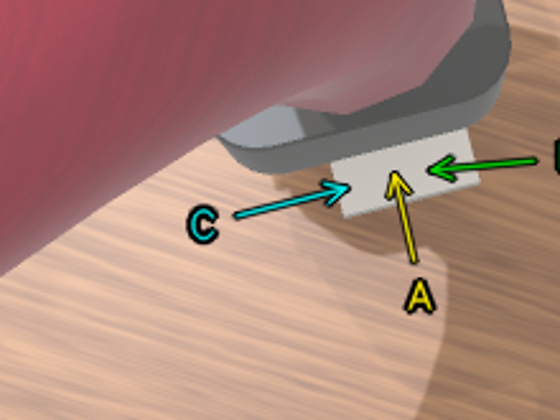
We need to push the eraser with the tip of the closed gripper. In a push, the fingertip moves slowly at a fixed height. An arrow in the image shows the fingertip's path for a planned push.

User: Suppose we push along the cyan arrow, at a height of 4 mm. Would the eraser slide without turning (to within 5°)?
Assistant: Yes.
